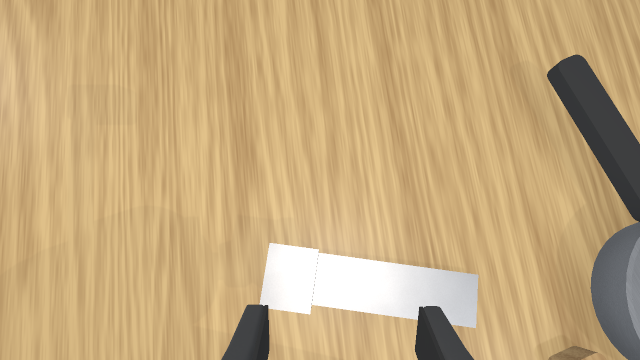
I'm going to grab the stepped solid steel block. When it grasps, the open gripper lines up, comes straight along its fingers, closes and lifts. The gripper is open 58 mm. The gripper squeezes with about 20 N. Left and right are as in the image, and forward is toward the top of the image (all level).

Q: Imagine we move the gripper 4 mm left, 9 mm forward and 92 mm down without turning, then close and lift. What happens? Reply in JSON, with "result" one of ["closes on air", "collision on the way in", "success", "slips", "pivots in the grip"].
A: {"result": "collision on the way in"}

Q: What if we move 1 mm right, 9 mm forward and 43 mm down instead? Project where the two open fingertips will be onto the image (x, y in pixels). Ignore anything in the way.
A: (282, 295) and (396, 296)

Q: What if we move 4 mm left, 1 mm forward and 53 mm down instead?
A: (274, 309) and (384, 310)

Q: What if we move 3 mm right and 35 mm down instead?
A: (284, 315) and (404, 316)
